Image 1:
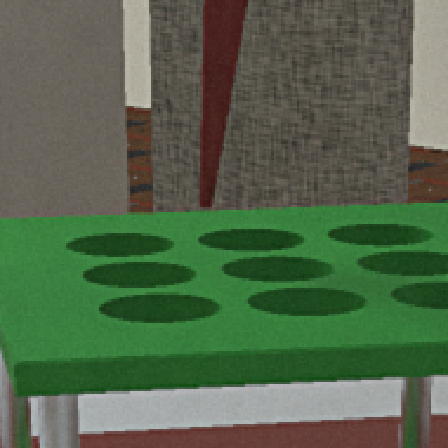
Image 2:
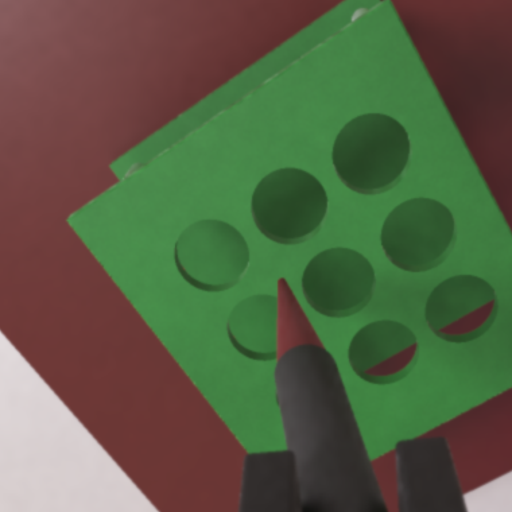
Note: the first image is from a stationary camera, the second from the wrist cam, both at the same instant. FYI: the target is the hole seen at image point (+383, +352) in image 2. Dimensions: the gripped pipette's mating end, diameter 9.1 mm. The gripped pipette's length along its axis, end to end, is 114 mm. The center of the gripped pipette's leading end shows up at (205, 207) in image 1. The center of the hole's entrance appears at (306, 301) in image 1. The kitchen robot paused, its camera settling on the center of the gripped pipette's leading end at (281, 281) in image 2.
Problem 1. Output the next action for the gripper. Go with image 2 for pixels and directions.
Swing the gripped pipette's tail end 5.8 degrees left and 2.7 degrees away from the camera, pivoting on its tip. Move the gripped pipette 20.3 mm right and 21.6 mm away from the camera. Then push it straight in.
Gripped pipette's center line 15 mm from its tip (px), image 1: (216, 94)
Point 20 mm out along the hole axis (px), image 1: (308, 141)
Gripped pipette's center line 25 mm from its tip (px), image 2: (292, 323)
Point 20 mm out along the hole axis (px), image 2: (391, 394)
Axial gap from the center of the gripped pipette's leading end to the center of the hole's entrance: 6.9 mm
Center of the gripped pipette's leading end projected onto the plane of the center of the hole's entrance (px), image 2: (282, 270)
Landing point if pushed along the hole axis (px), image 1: (206, 257)
